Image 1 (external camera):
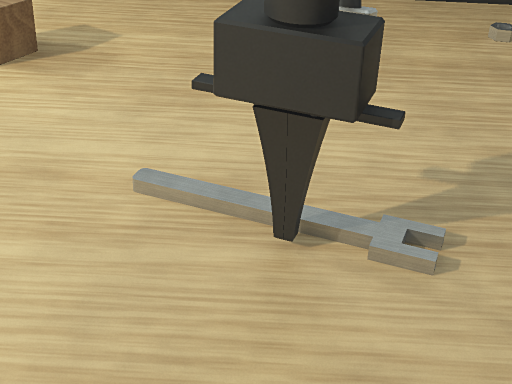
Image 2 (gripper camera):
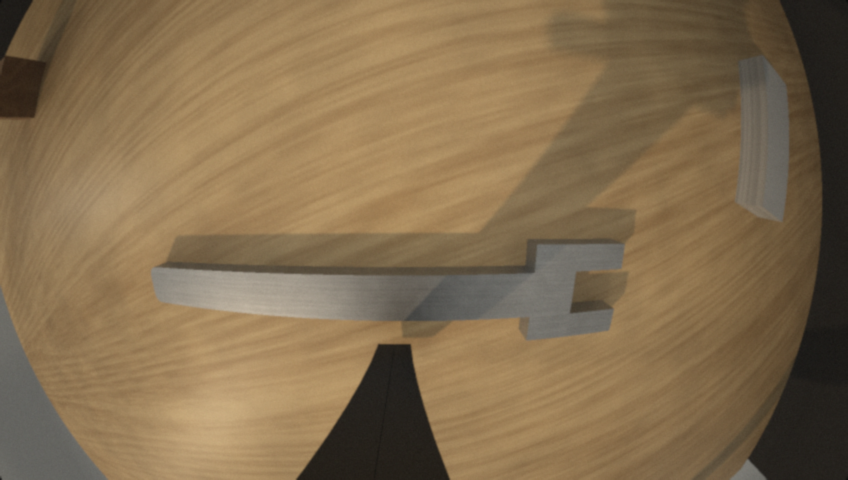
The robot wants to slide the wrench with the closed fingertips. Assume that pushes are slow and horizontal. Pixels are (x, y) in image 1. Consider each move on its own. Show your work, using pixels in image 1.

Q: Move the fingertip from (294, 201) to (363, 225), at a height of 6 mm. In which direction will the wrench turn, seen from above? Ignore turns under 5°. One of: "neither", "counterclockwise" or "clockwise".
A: Center of mass: (292, 216)
Looking along the push, its line passes 16 mm left of the center of mass.
The fingertip meets that side 80° from head-on, so it slides along it, and the force ends up near the center of mass.
Answer: neither

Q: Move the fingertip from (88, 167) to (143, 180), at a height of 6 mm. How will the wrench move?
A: Center of mass: (292, 216)
The line of the push goes through the center of mass.
That leaves almost no lever to turn it.
Answer: It slides along with almost no turn.

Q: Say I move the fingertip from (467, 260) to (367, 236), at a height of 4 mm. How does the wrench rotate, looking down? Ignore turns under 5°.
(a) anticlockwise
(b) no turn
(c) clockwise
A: Center of mass: (292, 216)
The line of the push goes through the center of mass.
That leaves almost no lever to turn it.
Answer: b
